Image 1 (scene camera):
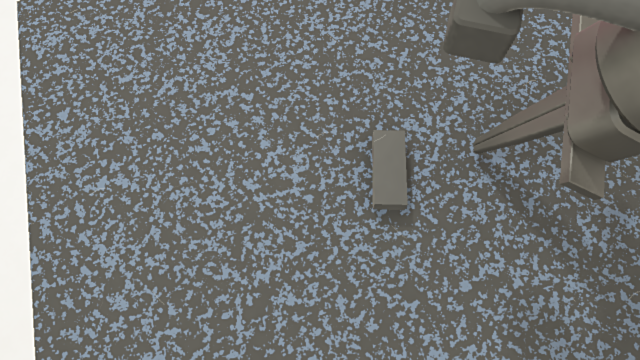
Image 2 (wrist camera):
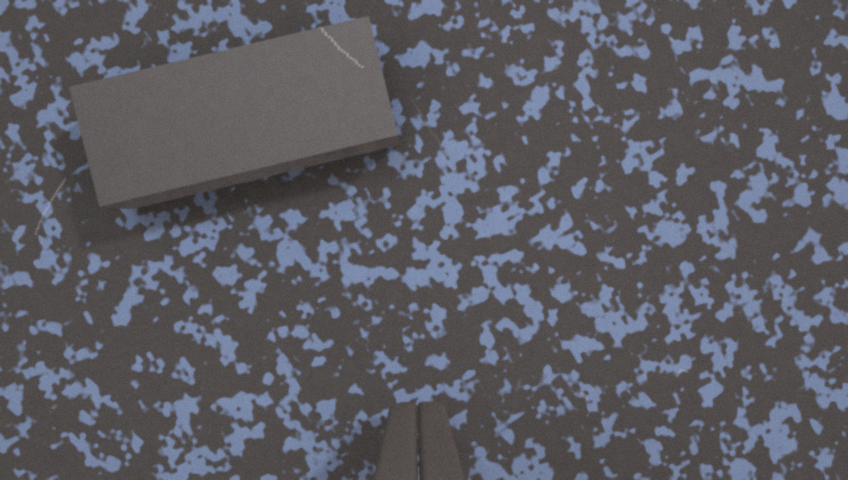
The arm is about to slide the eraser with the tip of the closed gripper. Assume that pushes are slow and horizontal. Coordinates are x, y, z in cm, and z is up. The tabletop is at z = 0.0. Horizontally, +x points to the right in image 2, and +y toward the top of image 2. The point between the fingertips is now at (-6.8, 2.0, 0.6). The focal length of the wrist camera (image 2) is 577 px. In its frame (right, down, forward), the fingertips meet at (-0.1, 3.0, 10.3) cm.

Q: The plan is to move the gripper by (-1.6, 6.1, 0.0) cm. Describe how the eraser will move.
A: It slides, and turns counterclockwise by about 30° (seen from above).
